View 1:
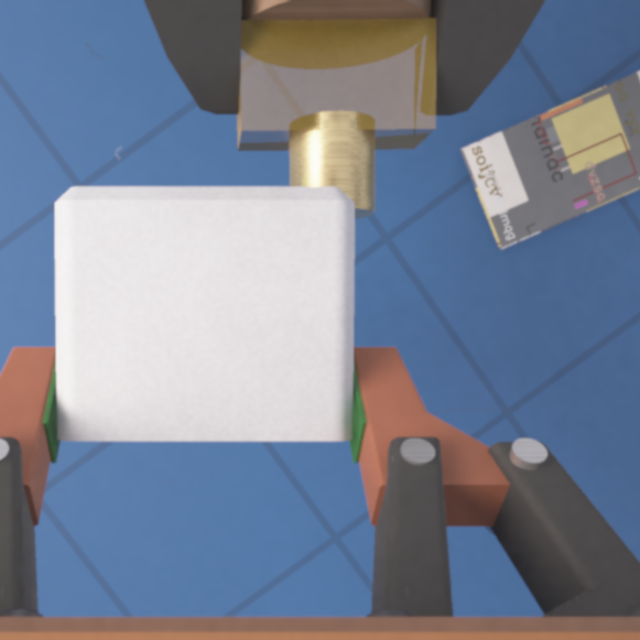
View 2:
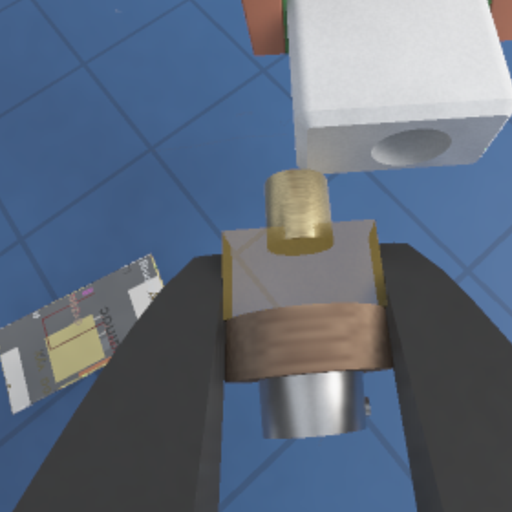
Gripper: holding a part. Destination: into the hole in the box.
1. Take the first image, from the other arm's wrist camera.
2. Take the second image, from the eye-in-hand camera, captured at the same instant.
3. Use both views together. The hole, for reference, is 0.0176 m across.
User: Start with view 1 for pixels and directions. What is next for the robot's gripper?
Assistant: Shift the part 25 mm left and 16 mm to the near side. Then push it straight in.
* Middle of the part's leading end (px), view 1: (332, 214)
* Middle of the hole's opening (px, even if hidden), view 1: (188, 202)
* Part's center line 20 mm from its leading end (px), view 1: (331, 104)
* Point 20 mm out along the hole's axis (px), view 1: (188, 79)
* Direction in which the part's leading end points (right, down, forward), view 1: [0.01, 1.00, 0.05]
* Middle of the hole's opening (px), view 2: (410, 148)
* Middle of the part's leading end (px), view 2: (295, 181)
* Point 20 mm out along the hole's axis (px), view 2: (426, 235)
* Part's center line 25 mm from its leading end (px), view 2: (303, 284)
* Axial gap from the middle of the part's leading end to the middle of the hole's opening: 0 mm
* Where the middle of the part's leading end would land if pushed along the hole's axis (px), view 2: (295, 180)
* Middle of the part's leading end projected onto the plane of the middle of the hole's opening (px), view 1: (332, 216)
